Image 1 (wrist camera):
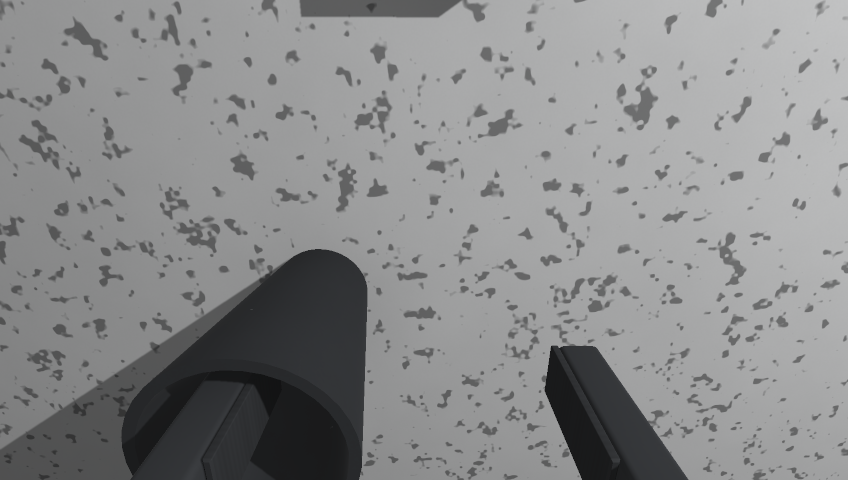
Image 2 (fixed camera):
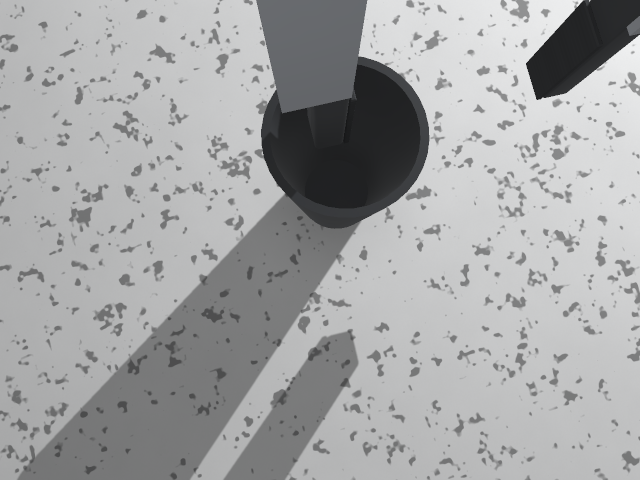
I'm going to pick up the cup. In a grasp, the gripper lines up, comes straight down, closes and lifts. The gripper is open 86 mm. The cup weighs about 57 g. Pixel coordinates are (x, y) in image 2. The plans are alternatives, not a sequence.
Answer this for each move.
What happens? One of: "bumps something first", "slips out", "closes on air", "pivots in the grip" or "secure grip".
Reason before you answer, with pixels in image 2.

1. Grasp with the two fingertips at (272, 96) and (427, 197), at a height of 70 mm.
Way in: clear.
The fingers overlap it by 31 mm from their tips.
Width at the pads: 64 mm
Once gripped, the pads press on it head-on.
Weight: about 57 g
Center of mass: (339, 170), 7 mm horizontally from the middle of where it's gripped
The pads can hold that.
Answer: secure grip

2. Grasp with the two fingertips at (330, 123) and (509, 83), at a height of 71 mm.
Way in: a finger hits the cup at (296, 81).
Answer: bumps something first

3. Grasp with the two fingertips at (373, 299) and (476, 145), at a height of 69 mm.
Way in: clear.
Between the pads: nothing. They close 6 mm to the side of it.
Answer: closes on air

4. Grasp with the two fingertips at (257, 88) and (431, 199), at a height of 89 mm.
Way in: clear.
The fingers overlap it by 11 mm from their tips.
Width at the pads: 64 mm
Once gripped, the pads press on it head-on.
Weight: about 57 g
Center of mass: (339, 170), 0 mm horizontally from the middle of where it's gripped
The pads can hold that.
Answer: secure grip

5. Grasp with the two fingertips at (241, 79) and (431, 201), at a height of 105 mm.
Way in: clear.
Between the pads: nothing. They close 4 mm short of it.
Answer: closes on air

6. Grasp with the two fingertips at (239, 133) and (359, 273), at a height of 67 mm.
Way in: clear.
The fingers overlap it by 33 mm from their tips.
They meet a corner or a slope.
That's too steep for friction to hold.
Answer: slips out

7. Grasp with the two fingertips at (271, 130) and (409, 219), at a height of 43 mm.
Way in: clear.
The fingers overlap it by 57 mm from their tips.
Width at the pads: 60 mm
Once gripped, the pads press on it about 5° from head-on.
Weight: about 57 g
Center of mass: (339, 170), 0 mm horizontally from the middle of where it's gripped
The pads can hold that.
Answer: secure grip

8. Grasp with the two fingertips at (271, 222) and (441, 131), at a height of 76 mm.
Way in: clear.
The fingers overlap it by 24 mm from their tips.
Width at the pads: 63 mm
Once gripped, the pads press on it head-on.
Weight: about 57 g
Center of mass: (339, 170), 13 mm horizontally from the middle of where it's gripped
The pads can hold that.
Answer: secure grip
